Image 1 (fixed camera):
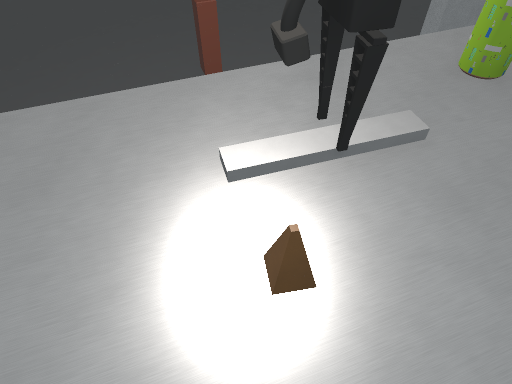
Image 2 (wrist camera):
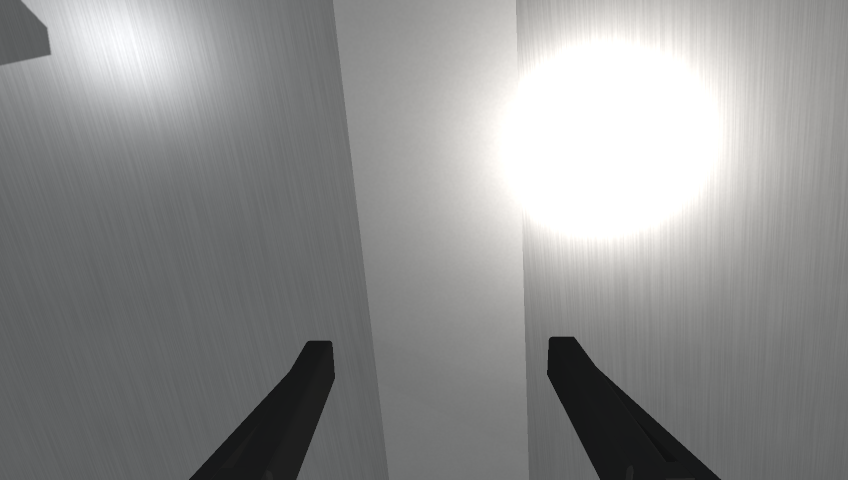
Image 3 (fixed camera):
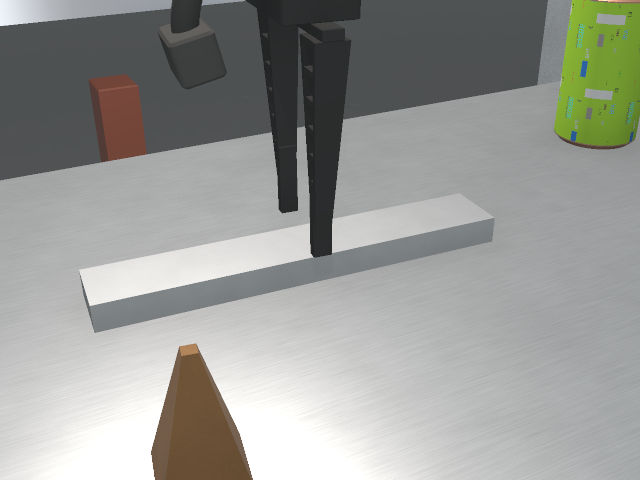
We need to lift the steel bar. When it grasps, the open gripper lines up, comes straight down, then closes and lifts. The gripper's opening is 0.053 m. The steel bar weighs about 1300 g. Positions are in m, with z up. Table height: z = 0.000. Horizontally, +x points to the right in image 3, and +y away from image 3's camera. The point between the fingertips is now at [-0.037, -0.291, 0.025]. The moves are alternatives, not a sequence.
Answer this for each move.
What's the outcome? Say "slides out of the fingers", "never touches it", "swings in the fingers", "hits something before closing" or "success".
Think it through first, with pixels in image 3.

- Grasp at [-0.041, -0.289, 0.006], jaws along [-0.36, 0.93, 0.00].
Open fingertips: [282, 238] and [312, 278]
Their height above the table: 0.006 m
Way in: clear.
The fingers overlap it by 0.011 m from their tips.
Width at the pads: 0.040 m
Once gripped, the pads press on it head-on.
Weight: about 1300 g
Center of mass: [299, 254], 0.001 m horizontally from the middle of where it's gripped
The pads can hold that.
Answer: success

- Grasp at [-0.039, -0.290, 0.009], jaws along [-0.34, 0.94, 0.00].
Open fingertips: [287, 234] and [315, 274]
Their height above the table: 0.009 m
Way in: clear.
The fingers overlap it by 0.007 m from their tips.
Width at the pads: 0.040 m
Once gripped, the pads press on it head-on.
Weight: about 1300 g
Center of mass: [299, 254], 0.002 m horizontally from the middle of where it's gripped
The pads can hold that.
Answer: success

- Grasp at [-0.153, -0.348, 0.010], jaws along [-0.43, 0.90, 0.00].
Open fingertips: [74, 283] and [92, 332]
Their height above the table: 0.010 m
Way in: a finger hits the steel bar at [80, 271].
Answer: hits something before closing

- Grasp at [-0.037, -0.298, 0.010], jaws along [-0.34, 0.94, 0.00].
Open fingertips: [289, 240] and [318, 281]
Their height above the table: 0.010 m
Way in: a finger hits the steel bar at [280, 231].
Answer: hits something before closing

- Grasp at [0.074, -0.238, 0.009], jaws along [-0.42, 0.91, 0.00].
Open fingertips: [451, 199] and [498, 231]
Their height above the table: 0.009 m
Way in: clear.
The fingers overlap it by 0.008 m from their tips.
Width at the pads: 0.040 m
Once gripped, the pads press on it head-on.
Weight: about 1300 g
Center of mass: [299, 254], 0.124 m horizontally from the middle of where it's gripped
That's more twist than the pads can resist.
Answer: swings in the fingers

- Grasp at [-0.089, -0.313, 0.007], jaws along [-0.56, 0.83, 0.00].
Open fingertips: [191, 258] and [234, 296]
Their height above the table: 0.007 m
Way in: clear.
The fingers overlap it by 0.009 m from their tips.
Width at the pads: 0.042 m
Once gripped, the pads press on it about 10° from head-on.
Weight: about 1300 g
Center of mass: [299, 254], 0.055 m horizontally from the middle of where it's gripped
That's more twist than the pads can resist.
Answer: swings in the fingers
